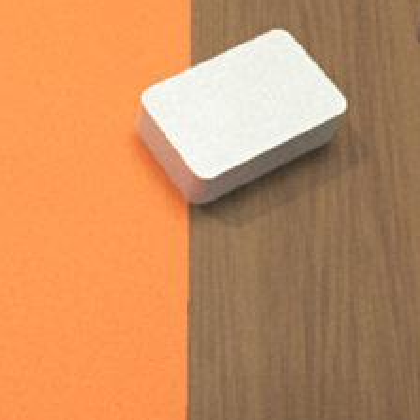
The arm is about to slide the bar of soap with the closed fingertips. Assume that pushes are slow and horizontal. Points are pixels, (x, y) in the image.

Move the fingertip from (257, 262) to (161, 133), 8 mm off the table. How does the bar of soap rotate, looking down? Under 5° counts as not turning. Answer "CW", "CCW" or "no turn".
CW
